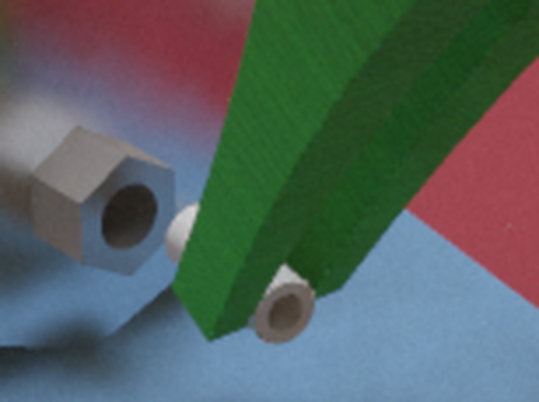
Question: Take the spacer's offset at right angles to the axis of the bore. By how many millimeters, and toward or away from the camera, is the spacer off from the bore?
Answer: 3 mm away from the camera.

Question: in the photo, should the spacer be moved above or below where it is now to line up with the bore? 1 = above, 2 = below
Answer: 2

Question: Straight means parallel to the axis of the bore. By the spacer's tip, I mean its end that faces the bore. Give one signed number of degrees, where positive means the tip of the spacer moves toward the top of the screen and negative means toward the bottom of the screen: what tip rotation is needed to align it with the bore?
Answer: -6

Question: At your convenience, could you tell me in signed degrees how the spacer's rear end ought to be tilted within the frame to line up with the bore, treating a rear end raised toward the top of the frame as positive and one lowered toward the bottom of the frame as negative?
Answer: +6°

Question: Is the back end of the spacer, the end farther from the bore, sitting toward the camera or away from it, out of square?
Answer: Toward the camera

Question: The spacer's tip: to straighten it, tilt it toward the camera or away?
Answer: Toward, by 5°.
